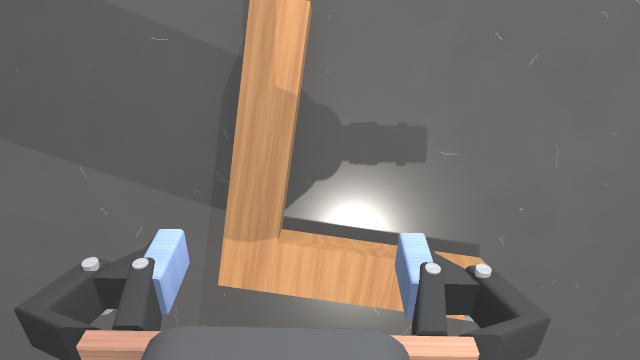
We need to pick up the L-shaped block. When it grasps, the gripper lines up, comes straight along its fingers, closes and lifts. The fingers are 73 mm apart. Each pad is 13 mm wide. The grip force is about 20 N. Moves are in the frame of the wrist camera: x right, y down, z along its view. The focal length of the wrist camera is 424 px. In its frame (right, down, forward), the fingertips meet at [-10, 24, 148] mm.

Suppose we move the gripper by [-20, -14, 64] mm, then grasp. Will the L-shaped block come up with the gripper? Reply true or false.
true

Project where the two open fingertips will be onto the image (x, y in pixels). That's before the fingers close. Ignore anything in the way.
[186, 198] and [332, 201]
